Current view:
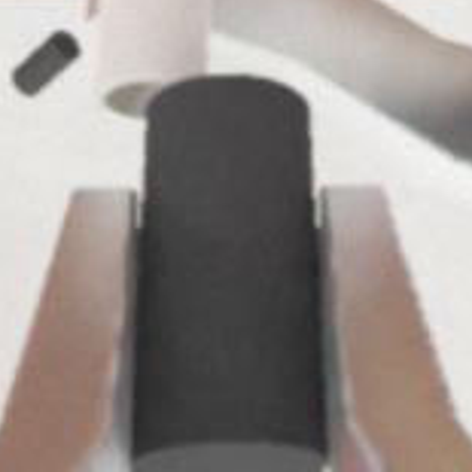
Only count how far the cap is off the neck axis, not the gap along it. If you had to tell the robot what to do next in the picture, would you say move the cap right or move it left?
I'd say move it left.
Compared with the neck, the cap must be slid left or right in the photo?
Left
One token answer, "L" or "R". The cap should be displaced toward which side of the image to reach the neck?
L
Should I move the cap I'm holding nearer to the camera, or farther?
I should move it farther.
